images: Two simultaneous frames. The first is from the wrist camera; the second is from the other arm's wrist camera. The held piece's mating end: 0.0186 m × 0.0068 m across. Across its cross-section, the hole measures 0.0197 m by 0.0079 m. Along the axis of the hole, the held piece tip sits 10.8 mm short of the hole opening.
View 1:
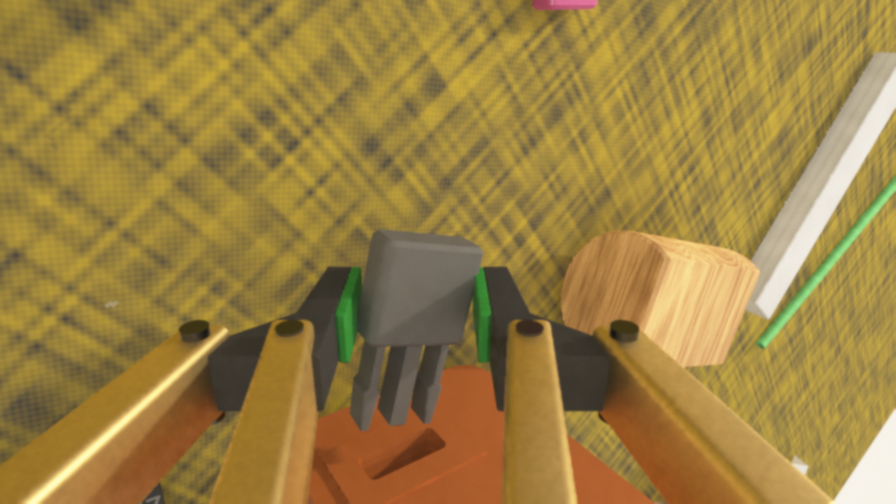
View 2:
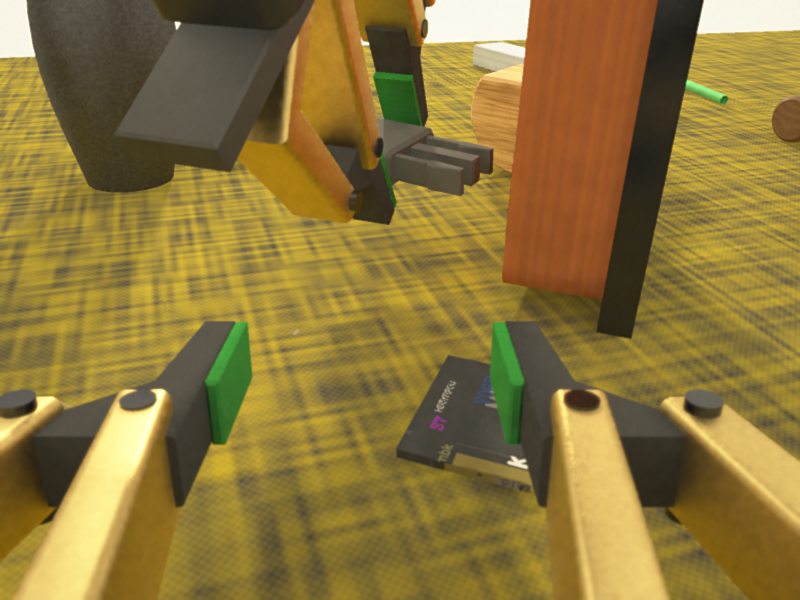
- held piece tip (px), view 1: (390, 418)
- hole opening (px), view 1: (403, 452)
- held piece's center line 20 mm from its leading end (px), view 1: (409, 333)
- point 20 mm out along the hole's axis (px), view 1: (400, 378)
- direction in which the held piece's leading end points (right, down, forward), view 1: [-0.22, 0.95, 0.23]
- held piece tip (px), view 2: (477, 171)
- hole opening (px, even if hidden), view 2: (522, 173)
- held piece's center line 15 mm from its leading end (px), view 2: (426, 160)
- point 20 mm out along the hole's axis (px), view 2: (445, 163)
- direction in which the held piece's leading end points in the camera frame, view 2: [0.82, 0.29, -0.49]
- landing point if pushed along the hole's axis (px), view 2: (520, 177)
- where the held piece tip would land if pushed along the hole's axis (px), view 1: (392, 456)

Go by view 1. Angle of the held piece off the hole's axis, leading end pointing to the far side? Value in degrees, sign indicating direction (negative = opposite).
-8

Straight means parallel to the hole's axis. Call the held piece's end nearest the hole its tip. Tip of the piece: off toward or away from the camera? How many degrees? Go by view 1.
Toward, 8°

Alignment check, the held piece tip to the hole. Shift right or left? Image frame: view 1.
right

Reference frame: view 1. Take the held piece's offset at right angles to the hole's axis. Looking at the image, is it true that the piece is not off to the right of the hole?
Yes

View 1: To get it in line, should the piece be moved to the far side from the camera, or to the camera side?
To the far side from the camera, 1.2 mm.

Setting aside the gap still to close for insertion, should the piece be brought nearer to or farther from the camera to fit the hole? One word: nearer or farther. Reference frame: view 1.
farther

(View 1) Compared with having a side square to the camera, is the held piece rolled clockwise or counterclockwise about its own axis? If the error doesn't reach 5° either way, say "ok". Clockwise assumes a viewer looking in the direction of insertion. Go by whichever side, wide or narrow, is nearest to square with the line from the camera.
counterclockwise

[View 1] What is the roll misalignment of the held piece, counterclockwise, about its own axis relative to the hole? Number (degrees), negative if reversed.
-5

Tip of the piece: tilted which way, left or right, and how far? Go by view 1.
13° to the left

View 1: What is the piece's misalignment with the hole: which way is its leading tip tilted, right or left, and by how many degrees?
Left, 13 degrees

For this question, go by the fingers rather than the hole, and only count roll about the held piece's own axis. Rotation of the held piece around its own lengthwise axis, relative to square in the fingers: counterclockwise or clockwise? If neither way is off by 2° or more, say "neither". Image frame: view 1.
counterclockwise

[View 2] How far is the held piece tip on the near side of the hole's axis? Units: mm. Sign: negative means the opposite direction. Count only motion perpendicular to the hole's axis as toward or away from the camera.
+2.6

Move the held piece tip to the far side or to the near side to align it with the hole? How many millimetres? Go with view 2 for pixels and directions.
2.6 mm to the far side

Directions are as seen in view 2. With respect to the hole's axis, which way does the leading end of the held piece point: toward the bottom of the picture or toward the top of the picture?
down

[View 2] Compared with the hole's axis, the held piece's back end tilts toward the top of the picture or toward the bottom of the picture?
up
